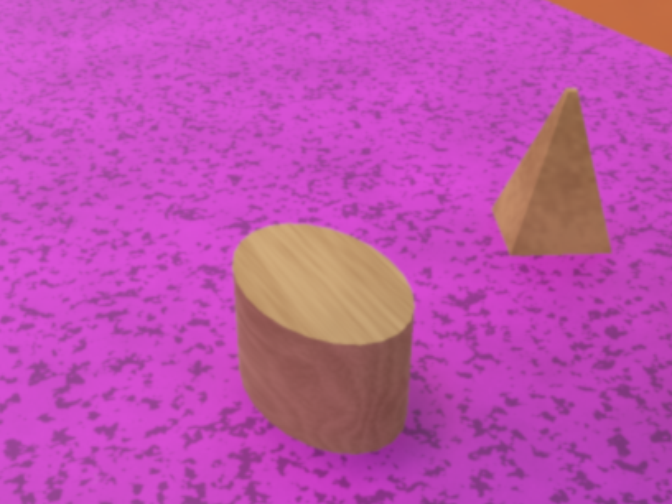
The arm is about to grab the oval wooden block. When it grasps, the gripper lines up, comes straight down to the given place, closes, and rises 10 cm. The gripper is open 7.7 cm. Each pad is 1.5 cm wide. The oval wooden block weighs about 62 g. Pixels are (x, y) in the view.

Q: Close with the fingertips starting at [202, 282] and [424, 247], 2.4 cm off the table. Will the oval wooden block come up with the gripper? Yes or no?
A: No
